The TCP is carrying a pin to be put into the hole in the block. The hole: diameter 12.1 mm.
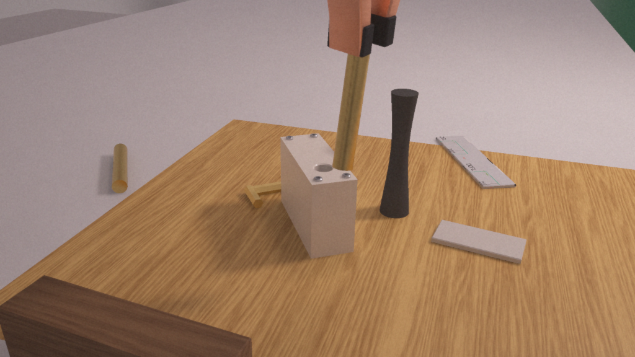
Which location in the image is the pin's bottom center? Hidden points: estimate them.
(342, 167)
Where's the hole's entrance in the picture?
(323, 167)
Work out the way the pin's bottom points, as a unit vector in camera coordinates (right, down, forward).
[-0.12, 0.94, 0.32]
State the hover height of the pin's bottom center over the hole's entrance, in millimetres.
19
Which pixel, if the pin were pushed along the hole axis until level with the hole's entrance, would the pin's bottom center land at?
(341, 196)
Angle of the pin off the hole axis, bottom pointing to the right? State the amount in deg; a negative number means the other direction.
-5.8
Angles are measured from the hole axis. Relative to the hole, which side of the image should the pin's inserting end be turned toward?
Right
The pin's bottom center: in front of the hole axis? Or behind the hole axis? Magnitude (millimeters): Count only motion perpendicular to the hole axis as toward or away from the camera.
40 mm in front
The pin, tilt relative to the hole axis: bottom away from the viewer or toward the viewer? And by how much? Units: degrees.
7.2° toward
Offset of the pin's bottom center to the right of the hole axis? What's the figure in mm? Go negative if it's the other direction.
12
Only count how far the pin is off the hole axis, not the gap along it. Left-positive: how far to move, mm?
12 mm
